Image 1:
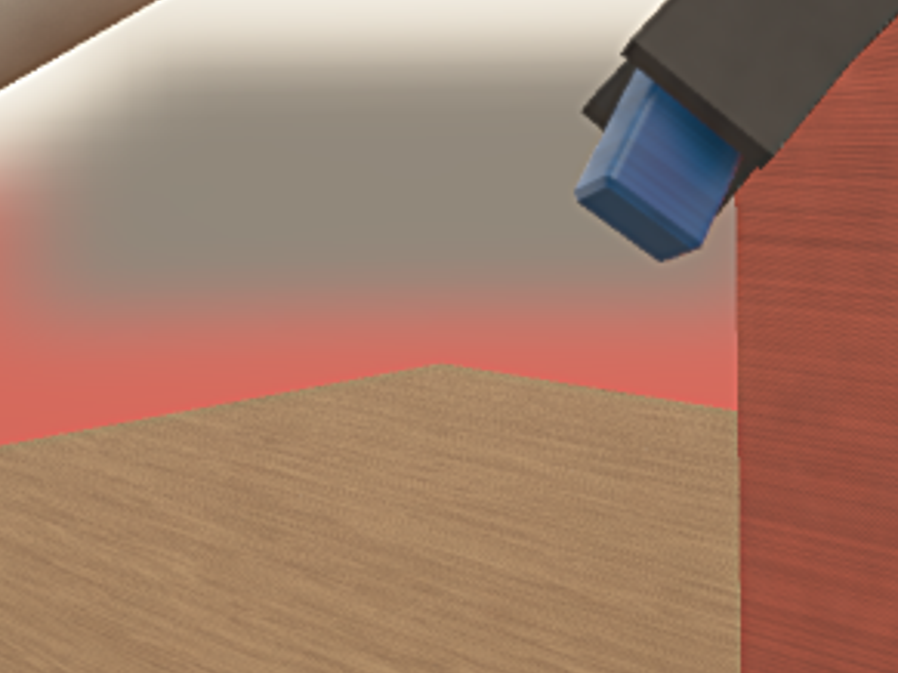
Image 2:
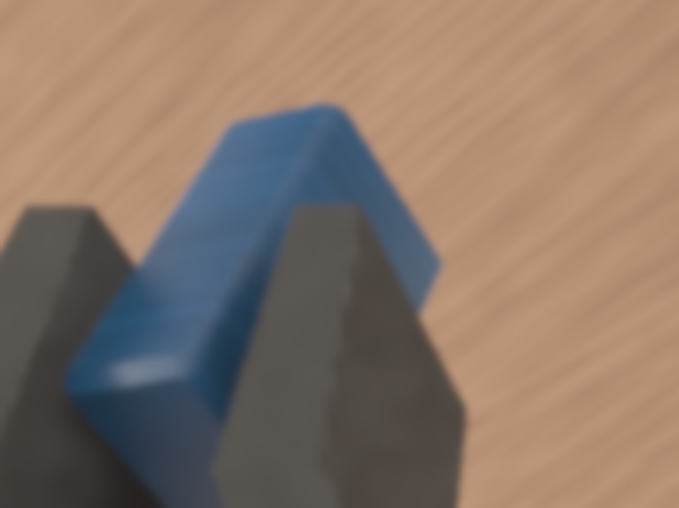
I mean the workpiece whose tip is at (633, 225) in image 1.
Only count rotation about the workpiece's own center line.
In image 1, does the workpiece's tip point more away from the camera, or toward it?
Toward

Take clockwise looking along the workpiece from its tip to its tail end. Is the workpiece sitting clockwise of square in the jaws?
Yes
